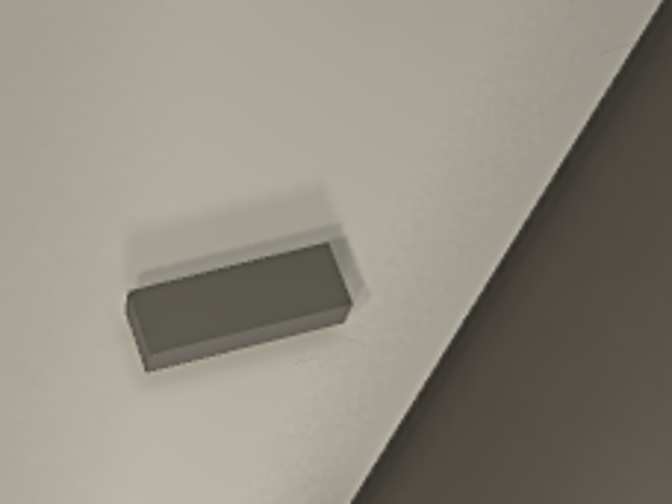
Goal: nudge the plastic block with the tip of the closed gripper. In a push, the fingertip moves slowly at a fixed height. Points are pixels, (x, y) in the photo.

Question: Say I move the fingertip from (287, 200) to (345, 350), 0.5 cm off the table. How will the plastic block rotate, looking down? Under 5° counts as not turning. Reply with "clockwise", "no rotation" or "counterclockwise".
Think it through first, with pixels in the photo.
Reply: In the photo, it goes mostly down.
The center of mass is at (237, 307).
The push's line passes right of the center of mass.
Pushing down, right of the center of mass, turns it clockwise.
Answer: clockwise
